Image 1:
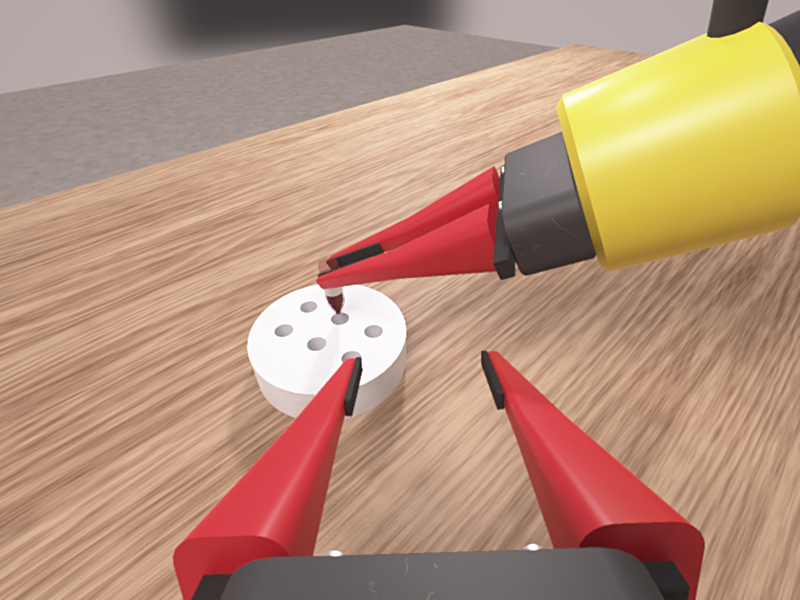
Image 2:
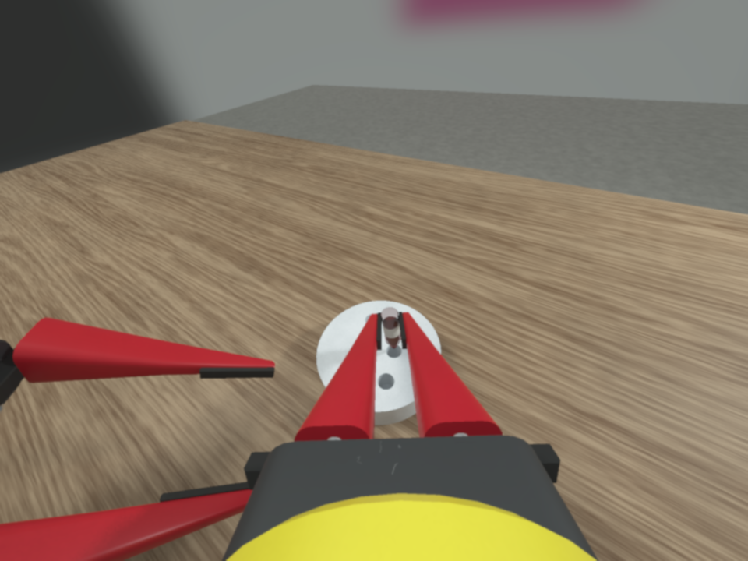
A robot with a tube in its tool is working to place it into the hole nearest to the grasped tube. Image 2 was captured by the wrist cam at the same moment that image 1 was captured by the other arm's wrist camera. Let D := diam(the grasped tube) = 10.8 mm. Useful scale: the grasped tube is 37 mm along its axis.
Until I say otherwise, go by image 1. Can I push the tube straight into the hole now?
Not yet. Swing the tube's tail end 3.0° to the right and 2.1° away from the viewer, pivoting on its tip. Shift the tube 0.5 mm toward the viewer. Then slide it straight in.
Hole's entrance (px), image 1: (339, 318)
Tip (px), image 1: (338, 313)
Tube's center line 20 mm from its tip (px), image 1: (332, 287)
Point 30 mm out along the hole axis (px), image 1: (334, 278)
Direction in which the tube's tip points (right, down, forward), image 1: [0.06, 0.73, 0.68]
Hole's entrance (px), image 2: (393, 350)
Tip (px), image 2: (394, 347)
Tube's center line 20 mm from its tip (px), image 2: (391, 329)
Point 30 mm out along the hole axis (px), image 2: (392, 326)
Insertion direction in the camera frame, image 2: [0.07, 0.72, 0.69]
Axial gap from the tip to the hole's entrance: 4.1 mm
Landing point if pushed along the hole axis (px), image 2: (394, 350)
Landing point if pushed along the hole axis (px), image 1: (339, 318)
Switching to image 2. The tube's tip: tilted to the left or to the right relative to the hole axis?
Right
